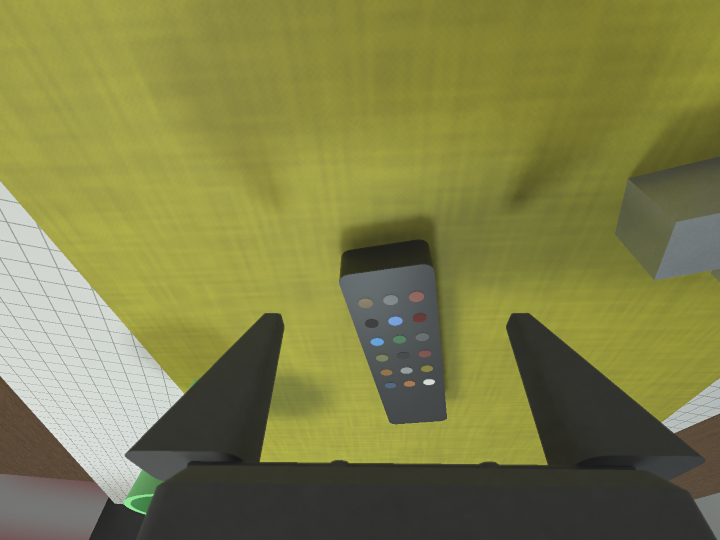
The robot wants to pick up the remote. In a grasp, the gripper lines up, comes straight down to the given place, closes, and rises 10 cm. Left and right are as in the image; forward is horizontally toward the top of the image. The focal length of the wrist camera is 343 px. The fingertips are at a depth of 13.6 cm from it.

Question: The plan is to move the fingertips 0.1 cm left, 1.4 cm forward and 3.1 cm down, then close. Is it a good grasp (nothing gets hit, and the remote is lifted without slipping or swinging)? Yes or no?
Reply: No

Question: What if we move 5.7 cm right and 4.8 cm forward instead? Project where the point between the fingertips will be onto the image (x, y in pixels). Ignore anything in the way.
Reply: (596, 221)

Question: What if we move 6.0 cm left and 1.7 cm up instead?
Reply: (230, 355)

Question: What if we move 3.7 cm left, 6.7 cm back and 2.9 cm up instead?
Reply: (309, 456)
